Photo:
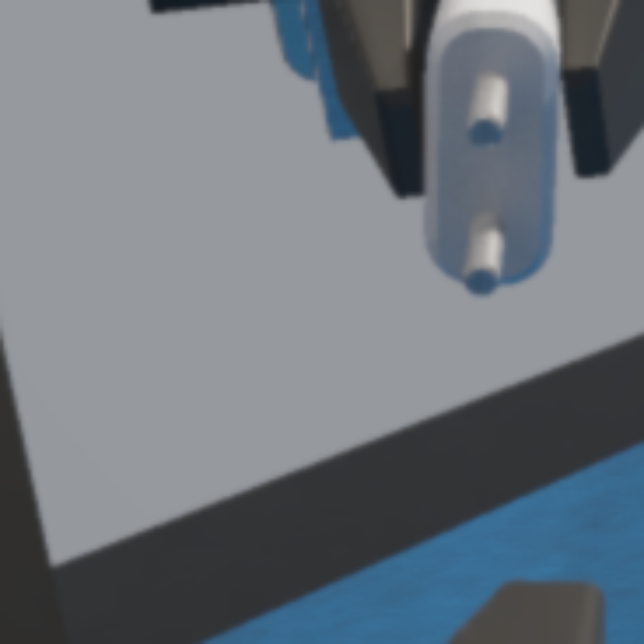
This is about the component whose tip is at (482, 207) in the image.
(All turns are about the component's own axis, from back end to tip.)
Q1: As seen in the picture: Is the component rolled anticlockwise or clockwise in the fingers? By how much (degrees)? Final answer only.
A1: 9 degrees clockwise
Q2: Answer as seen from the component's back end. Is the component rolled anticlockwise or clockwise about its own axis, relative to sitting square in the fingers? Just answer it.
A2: anticlockwise
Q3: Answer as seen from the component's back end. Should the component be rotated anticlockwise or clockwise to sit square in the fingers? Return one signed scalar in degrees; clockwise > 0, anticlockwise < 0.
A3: +9
